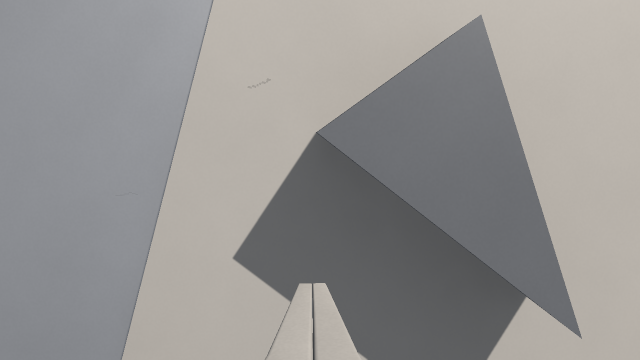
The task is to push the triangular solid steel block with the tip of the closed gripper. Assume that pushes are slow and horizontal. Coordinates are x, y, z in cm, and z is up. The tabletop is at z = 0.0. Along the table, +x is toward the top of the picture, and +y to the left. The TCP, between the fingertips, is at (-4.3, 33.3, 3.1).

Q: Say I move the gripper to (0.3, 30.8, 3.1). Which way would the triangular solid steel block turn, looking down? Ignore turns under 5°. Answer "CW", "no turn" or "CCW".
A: CW

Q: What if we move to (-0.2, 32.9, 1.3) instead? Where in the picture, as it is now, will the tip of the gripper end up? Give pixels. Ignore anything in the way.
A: (326, 147)

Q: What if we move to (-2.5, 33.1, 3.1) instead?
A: (320, 237)

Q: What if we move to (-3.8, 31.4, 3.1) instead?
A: (384, 286)
